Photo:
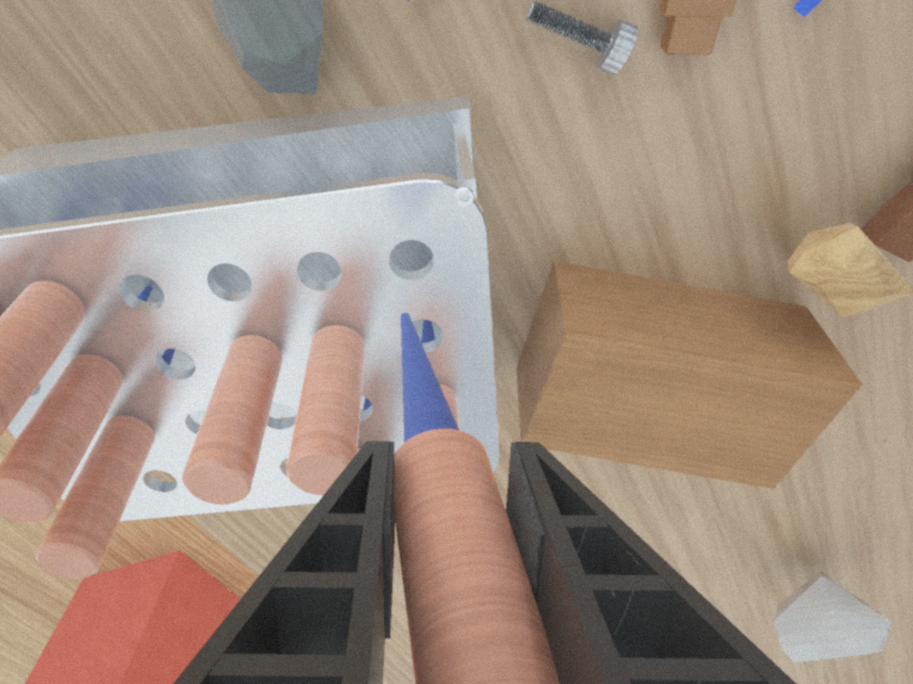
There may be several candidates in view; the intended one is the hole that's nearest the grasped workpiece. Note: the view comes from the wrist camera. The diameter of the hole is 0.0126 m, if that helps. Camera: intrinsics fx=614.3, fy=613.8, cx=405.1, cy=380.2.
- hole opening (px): x=411, y=260
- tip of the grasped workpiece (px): x=405, y=316
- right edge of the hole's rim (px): x=434, y=260
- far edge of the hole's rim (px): x=411, y=280
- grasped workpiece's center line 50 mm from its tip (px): x=435, y=454
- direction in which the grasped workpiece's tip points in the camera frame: [-0.11, -0.56, 0.82]
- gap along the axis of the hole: 30 mm
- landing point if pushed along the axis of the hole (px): x=404, y=256
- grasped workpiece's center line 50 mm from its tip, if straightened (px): x=405, y=473
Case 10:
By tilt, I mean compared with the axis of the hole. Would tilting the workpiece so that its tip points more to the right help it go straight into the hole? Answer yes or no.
yes
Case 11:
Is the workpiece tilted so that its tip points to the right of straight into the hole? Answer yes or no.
no
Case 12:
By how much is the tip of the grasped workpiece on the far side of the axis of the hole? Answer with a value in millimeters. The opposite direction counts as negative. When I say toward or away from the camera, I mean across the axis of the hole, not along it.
-1
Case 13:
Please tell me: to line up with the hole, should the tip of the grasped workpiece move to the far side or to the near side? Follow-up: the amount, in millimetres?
far side, 1 mm
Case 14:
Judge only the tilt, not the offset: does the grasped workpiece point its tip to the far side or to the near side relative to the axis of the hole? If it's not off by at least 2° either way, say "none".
far side
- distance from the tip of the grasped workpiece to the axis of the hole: 2 mm
